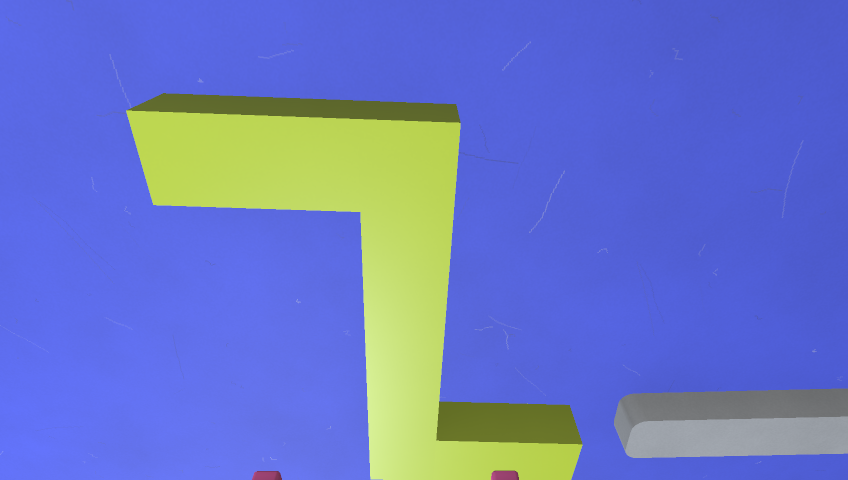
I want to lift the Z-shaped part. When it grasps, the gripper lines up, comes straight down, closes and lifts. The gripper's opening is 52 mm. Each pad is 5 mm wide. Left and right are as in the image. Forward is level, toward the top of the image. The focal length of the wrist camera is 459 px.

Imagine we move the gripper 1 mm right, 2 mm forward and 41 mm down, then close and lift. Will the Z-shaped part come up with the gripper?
No

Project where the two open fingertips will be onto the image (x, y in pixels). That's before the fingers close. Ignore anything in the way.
(318, 354) and (478, 354)

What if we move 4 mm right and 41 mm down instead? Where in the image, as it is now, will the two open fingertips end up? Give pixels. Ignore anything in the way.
(328, 360) and (487, 359)

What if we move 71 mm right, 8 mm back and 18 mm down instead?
(545, 436) and (723, 436)
